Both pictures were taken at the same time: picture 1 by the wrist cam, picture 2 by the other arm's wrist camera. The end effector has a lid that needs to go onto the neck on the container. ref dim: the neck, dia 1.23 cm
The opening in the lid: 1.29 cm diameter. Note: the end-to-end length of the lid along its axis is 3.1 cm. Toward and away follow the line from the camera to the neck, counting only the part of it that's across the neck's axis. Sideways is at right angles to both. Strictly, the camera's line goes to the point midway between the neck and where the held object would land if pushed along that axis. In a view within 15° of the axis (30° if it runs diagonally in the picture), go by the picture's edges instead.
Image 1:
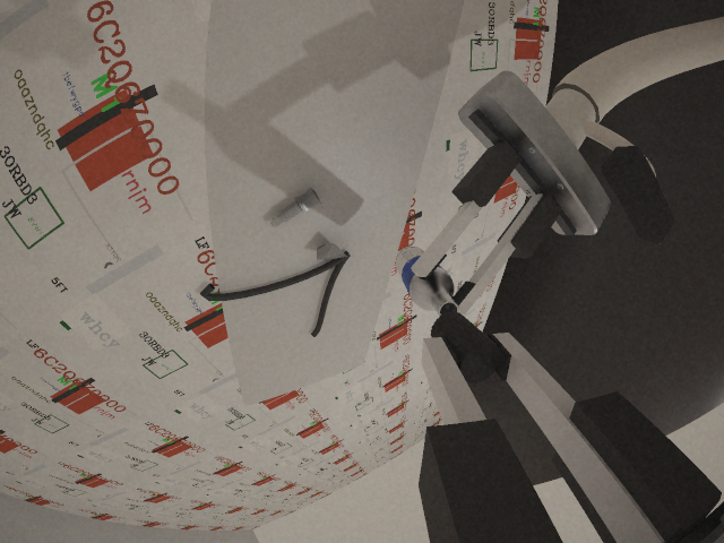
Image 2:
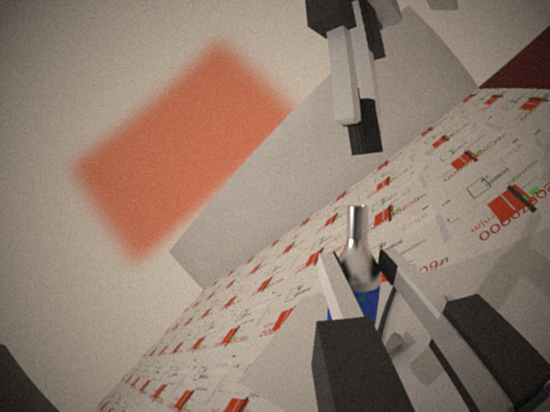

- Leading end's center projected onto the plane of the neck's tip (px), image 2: (368, 205)
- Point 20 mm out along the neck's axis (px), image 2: (357, 169)
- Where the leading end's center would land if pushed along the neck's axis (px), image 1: (434, 307)
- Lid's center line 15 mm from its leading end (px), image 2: (363, 128)
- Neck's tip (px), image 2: (358, 205)
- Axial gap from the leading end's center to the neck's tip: 30.1 mm

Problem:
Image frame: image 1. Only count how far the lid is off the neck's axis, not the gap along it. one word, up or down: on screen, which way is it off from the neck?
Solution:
up

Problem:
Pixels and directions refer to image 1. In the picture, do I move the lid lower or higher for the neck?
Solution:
Move it lower in the picture.

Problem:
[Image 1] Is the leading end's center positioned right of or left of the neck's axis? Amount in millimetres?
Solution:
Left, 8.6 mm

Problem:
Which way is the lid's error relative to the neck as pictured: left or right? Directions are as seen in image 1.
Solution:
Left
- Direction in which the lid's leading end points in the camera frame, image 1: [-0.19, -0.28, 0.94]
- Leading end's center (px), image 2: (367, 153)
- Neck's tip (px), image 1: (448, 311)
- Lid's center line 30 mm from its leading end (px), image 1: (480, 362)
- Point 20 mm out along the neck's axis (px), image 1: (459, 325)
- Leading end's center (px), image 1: (449, 329)

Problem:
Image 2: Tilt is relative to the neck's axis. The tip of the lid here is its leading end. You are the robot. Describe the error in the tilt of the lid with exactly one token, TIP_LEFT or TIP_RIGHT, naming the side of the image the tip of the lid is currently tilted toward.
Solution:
TIP_RIGHT
